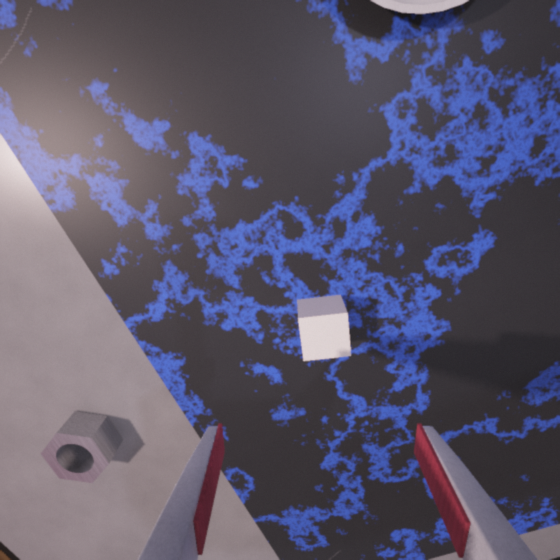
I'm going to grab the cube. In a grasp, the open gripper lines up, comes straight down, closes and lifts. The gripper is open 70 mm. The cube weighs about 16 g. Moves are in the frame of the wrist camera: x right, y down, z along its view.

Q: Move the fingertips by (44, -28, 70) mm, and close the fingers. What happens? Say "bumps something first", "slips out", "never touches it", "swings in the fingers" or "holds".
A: bumps something first

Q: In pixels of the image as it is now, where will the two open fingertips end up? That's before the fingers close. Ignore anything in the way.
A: (320, 332) and (445, 331)
